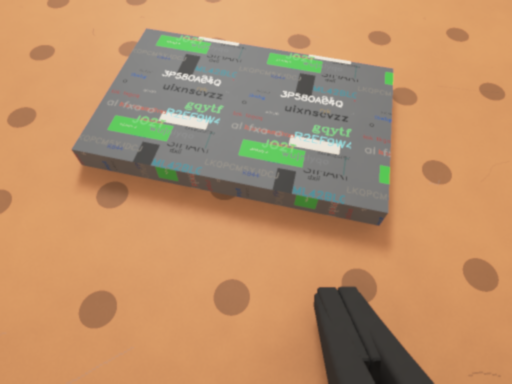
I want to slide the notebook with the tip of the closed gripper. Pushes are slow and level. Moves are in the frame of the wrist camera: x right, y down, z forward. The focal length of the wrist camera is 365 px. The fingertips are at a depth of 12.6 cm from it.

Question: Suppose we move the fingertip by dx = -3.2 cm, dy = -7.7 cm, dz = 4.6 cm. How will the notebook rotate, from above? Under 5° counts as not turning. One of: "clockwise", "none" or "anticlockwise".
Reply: anticlockwise
